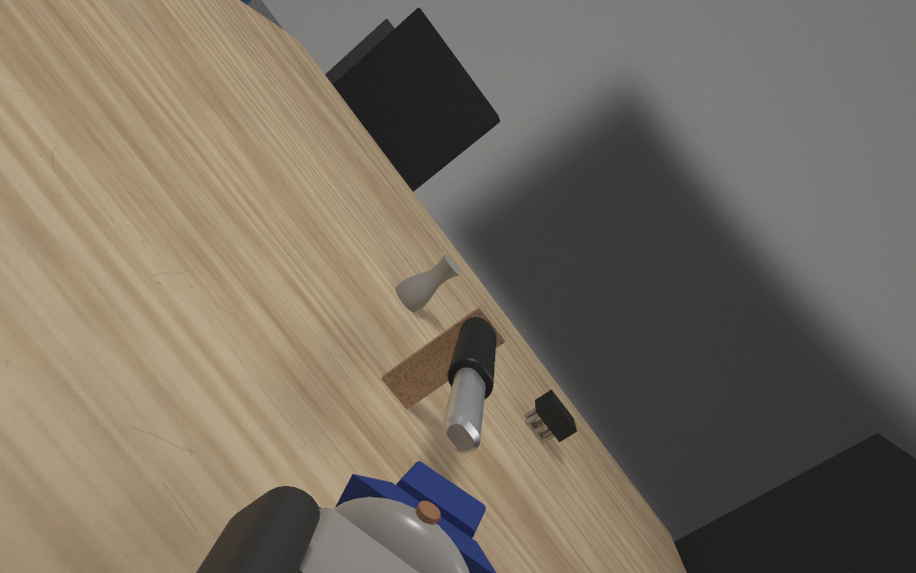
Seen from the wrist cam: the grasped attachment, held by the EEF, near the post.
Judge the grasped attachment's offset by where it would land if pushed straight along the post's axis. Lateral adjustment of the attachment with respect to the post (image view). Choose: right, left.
Right
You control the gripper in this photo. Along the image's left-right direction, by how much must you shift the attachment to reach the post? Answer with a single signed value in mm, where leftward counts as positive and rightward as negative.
-2.8 mm
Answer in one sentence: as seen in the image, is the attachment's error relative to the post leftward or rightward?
Its error is leftward.
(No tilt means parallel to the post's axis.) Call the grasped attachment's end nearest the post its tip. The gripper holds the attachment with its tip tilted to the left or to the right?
The tip is tilted to the right.
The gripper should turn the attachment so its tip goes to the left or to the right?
So the tip goes to the left.
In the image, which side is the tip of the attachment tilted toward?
Right
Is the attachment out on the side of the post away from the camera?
Yes
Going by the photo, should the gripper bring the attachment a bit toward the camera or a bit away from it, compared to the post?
A bit toward the camera, 2.9 mm.
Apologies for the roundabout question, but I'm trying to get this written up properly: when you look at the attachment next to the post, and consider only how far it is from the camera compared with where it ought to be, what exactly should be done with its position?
Move it closer to the camera
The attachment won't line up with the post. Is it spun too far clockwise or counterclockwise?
It's spun 26° too far counterclockwise.
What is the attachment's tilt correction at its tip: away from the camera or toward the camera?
The tip needs 9° toward the camera.
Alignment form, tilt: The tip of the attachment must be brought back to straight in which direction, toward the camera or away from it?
The tip must be brought back 9° toward the camera.
